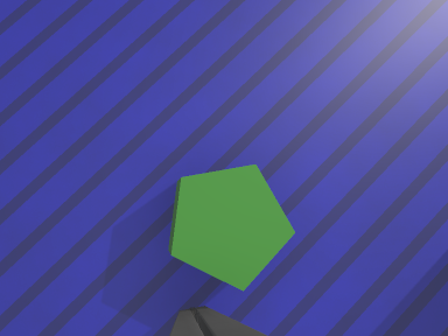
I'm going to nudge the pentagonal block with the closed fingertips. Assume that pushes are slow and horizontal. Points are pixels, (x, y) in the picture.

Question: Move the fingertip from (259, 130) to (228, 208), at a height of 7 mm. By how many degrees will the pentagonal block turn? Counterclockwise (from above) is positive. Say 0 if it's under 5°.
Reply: 0
